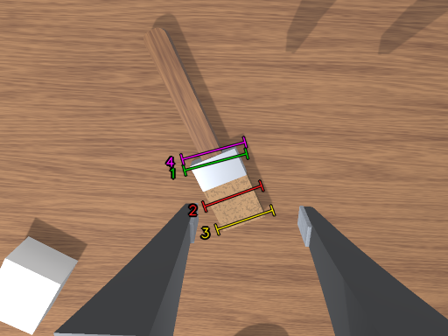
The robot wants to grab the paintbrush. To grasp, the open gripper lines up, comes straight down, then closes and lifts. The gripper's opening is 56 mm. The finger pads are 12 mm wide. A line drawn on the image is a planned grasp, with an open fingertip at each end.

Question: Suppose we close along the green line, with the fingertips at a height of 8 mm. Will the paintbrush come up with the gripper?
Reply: Yes
